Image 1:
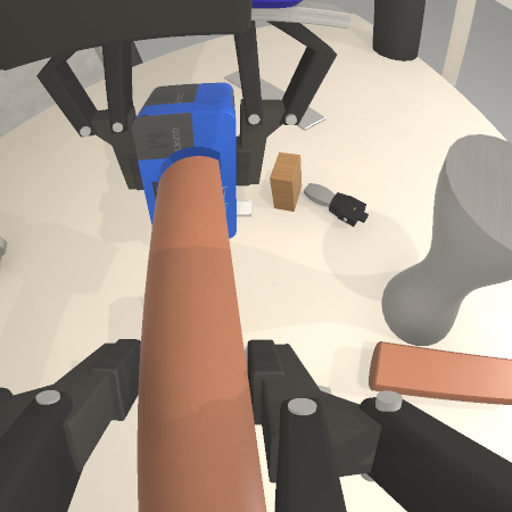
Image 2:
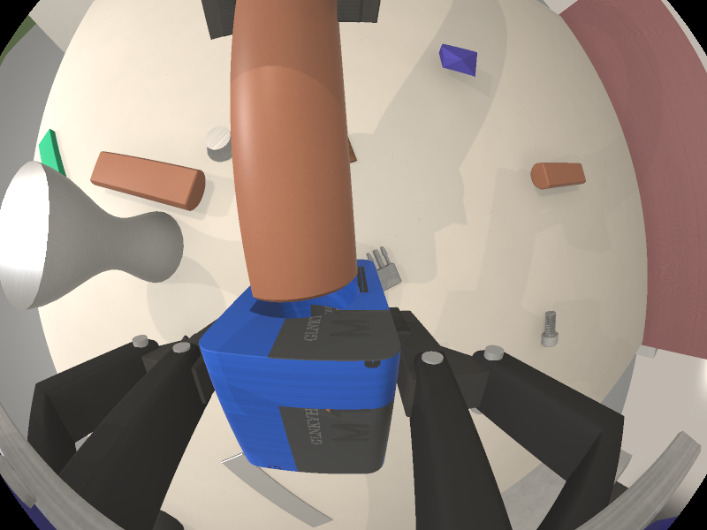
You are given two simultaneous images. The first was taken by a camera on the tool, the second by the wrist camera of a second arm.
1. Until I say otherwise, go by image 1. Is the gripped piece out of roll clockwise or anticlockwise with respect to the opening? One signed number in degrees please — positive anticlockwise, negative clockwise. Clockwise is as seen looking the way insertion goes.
2

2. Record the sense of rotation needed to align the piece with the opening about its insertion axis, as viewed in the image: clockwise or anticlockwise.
clockwise

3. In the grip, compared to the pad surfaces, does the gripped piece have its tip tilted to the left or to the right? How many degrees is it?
left, 5°

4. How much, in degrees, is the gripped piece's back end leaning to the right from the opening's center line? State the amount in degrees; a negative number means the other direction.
4

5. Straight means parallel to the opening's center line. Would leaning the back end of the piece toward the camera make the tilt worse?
Yes

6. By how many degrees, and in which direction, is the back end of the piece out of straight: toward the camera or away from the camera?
2°, toward the camera

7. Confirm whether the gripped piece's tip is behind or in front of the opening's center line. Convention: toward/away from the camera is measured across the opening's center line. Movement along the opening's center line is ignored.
behind

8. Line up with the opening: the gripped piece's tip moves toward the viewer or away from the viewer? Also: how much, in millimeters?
toward, 2.2 mm
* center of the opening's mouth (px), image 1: (197, 182)
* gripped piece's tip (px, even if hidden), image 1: (197, 190)
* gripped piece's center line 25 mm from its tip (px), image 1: (198, 225)
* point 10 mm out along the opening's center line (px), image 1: (196, 195)
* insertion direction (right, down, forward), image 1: [-0.04, -0.77, 0.63]
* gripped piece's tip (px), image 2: (299, 278)
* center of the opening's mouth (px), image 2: (298, 289)
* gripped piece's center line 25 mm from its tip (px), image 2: (289, 193)
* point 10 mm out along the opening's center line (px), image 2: (296, 256)
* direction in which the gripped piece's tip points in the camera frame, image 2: [0.07, 0.95, 0.30]
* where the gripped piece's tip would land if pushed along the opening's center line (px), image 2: (300, 287)
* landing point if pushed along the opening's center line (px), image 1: (198, 186)
